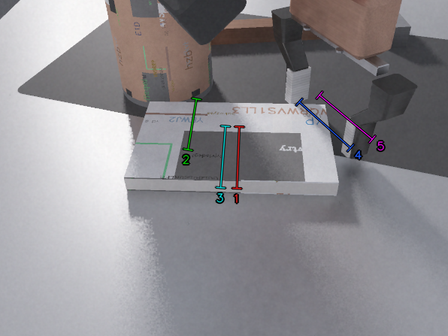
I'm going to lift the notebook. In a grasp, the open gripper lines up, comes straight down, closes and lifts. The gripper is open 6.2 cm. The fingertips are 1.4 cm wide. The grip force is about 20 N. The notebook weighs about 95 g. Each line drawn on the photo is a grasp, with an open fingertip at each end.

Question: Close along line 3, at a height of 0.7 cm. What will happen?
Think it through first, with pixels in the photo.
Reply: Open fingertips: [220, 187] and [225, 126]
Way in: a finger hits the notebook at [215, 116].
Answer: A finger hits the notebook on the way in.
